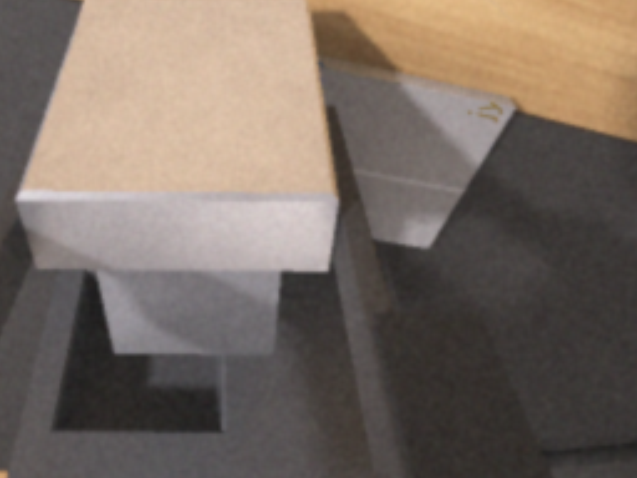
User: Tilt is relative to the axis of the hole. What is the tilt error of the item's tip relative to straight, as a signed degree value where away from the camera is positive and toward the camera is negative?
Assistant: +6°

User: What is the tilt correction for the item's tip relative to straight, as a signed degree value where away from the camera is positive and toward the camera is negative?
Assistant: -6°

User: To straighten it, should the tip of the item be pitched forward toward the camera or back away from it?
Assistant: The tip should be pitched forward toward the camera.

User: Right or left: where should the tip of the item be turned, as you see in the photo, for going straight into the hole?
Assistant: left

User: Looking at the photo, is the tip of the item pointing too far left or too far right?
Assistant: It's pointing too far right.

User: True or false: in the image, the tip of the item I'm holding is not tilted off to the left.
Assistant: True

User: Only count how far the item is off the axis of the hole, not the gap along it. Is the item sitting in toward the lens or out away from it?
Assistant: out

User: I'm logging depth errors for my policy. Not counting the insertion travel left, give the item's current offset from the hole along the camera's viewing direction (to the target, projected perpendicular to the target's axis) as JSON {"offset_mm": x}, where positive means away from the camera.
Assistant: {"offset_mm": 4.3}

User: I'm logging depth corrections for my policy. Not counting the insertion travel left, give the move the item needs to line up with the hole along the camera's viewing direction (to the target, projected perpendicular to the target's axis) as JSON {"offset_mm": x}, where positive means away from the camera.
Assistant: {"offset_mm": -4.3}

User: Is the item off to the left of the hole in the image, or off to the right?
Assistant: It's off to the right.

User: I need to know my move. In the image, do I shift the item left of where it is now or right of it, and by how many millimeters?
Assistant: Left of it, 13.2 mm

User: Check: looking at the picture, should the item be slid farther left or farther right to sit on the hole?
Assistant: Farther left

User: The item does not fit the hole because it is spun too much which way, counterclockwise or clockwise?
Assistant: clockwise

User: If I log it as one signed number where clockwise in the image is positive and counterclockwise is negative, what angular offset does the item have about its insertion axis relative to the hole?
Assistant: 2°

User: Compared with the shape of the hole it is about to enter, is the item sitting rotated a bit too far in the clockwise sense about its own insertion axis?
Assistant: Yes
